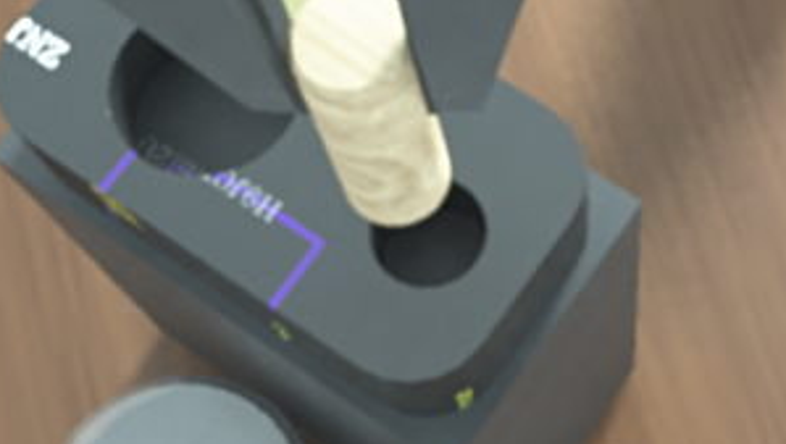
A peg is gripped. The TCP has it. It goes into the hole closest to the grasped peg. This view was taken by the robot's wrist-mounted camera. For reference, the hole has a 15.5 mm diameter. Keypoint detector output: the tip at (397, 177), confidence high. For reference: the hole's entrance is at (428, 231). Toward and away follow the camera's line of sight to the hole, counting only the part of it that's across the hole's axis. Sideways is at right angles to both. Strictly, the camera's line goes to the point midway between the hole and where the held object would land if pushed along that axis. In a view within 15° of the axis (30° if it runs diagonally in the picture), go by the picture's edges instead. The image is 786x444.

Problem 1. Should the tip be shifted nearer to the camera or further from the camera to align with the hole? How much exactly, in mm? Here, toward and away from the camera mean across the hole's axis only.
2.3 mm nearer
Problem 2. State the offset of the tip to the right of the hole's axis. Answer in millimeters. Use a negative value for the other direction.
-1.5
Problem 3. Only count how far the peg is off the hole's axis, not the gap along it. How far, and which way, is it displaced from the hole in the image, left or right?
1.5 mm left
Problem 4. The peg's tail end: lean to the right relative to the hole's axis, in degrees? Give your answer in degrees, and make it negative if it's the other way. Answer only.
0
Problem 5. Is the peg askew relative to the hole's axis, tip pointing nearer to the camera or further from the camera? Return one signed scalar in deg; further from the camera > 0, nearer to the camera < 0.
-3
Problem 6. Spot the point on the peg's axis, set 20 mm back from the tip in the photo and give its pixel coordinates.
(374, 110)
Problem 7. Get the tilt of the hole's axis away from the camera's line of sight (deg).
19
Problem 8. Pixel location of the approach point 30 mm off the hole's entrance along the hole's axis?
(401, 151)
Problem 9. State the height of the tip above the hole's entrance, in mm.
16.5
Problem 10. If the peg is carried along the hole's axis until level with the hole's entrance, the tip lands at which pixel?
(412, 219)
